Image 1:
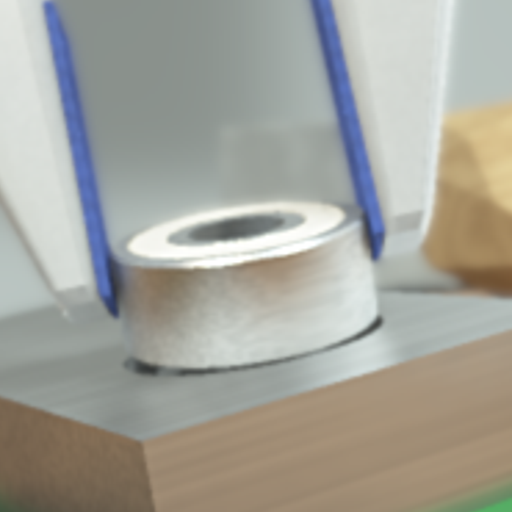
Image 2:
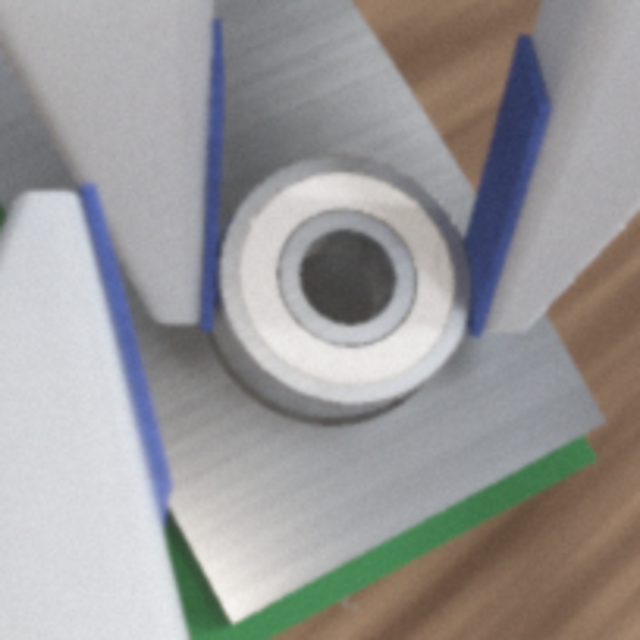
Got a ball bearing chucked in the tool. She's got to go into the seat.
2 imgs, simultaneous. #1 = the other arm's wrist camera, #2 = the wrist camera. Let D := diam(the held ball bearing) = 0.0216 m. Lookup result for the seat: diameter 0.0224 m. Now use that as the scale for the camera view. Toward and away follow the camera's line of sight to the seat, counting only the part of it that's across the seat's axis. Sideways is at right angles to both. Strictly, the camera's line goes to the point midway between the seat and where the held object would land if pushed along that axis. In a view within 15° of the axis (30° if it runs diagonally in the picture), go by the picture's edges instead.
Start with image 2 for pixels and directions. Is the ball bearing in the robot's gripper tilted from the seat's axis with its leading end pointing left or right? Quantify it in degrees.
4 degrees left

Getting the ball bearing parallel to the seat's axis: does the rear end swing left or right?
Left

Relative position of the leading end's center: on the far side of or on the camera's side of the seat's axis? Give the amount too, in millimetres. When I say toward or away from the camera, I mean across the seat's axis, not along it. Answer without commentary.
0.3 mm to the far side

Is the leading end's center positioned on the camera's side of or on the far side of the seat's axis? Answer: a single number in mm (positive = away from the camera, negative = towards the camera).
0.3

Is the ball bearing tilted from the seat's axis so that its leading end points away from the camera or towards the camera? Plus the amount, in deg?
4 degrees away
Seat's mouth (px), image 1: (252, 341)
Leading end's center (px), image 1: (249, 325)
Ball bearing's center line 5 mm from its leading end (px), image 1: (241, 269)
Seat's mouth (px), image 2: (326, 304)
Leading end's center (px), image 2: (328, 297)
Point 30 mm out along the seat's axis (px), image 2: (395, 180)
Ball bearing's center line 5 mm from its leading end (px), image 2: (339, 285)
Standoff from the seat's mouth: 1.3 mm
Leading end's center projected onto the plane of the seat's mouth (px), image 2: (326, 301)
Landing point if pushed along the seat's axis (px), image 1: (252, 340)
